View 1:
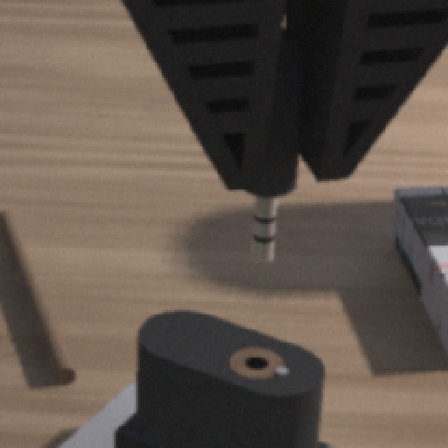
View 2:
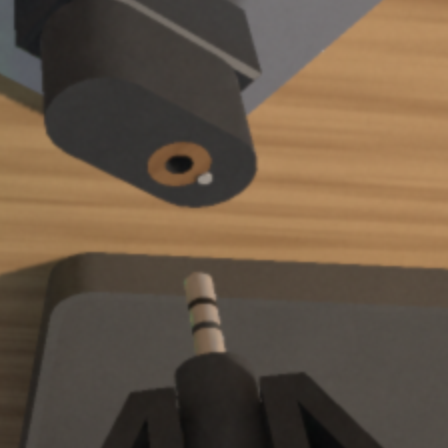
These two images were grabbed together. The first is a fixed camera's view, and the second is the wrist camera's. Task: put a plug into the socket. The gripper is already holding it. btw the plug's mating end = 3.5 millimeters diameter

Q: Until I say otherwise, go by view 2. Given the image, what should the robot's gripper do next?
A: It's lined up and straight, so push it straight in.
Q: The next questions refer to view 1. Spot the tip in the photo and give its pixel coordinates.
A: (262, 260)
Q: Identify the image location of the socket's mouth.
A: (256, 363)
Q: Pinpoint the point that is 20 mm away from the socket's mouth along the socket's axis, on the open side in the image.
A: (263, 260)
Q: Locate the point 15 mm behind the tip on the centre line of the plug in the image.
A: (267, 177)
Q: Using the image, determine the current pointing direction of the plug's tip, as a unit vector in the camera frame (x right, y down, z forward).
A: [-0.05, 0.84, 0.54]
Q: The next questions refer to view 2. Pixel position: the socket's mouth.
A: (179, 164)
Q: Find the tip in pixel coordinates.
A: (197, 278)
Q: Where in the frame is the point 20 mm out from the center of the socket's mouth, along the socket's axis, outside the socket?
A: (198, 277)
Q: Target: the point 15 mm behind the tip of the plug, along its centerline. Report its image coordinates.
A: (215, 381)
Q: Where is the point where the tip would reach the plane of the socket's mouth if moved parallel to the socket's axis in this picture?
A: (177, 164)
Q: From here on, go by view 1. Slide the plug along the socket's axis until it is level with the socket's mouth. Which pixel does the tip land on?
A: (255, 363)
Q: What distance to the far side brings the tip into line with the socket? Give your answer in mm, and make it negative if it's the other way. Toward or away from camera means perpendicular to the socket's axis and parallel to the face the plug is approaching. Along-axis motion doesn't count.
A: 0.1
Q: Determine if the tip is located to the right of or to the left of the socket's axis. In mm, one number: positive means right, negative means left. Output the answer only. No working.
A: -0.2
